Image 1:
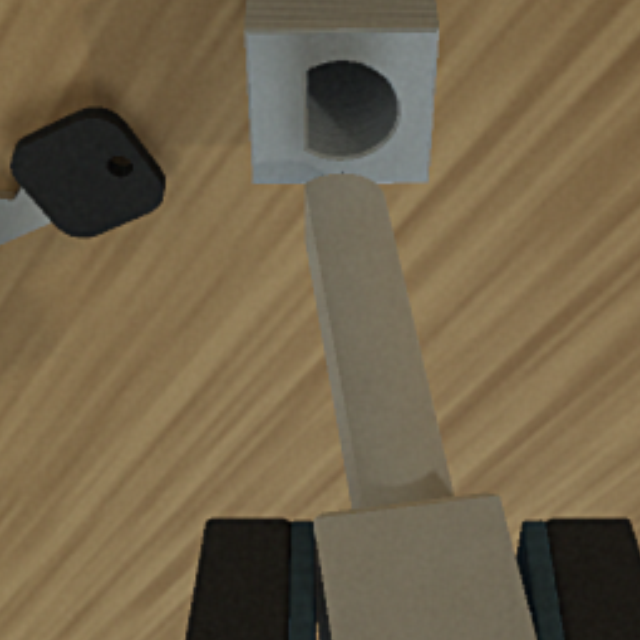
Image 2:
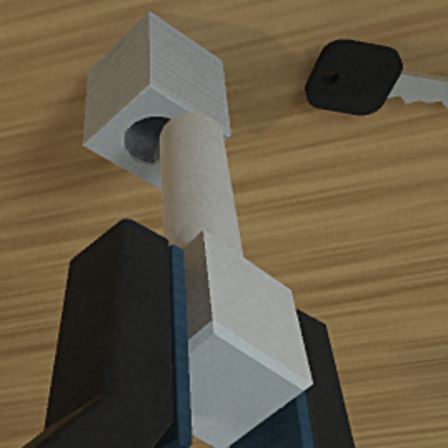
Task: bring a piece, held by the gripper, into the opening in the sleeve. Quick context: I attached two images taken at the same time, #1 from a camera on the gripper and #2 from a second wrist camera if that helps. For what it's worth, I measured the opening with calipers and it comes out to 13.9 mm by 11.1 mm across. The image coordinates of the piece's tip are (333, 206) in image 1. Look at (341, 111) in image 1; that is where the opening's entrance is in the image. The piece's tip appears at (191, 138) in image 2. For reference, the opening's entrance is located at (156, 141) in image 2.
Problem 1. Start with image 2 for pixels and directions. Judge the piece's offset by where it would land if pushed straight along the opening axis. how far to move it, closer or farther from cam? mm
farther, 6.4 mm

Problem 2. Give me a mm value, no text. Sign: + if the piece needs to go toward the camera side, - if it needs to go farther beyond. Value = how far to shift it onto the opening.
-6.4
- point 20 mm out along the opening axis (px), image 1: (343, 216)

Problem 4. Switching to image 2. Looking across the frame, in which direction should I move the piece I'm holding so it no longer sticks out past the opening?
To the left.

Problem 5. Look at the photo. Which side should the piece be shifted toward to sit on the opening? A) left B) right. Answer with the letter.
A
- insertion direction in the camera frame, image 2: [0.01, -0.69, 0.73]
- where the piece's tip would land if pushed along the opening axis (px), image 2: (190, 118)
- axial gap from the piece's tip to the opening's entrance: 6.2 mm
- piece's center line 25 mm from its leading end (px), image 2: (199, 212)
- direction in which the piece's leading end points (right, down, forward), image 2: [0.01, -0.51, 0.86]
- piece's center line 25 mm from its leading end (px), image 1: (366, 374)
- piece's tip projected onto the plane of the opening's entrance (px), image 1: (333, 175)
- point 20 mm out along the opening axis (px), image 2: (157, 212)

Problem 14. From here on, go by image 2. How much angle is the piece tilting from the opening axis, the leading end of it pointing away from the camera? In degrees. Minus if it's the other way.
+13

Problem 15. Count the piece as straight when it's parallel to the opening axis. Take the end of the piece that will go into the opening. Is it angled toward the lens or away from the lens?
Away from the lens

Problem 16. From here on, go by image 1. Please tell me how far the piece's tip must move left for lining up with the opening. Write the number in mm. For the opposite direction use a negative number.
-1.1

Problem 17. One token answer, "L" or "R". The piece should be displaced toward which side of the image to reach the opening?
R

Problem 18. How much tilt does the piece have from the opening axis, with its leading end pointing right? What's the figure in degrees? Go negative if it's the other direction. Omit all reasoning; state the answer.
-8

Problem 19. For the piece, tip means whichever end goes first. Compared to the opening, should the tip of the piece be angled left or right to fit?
Right.
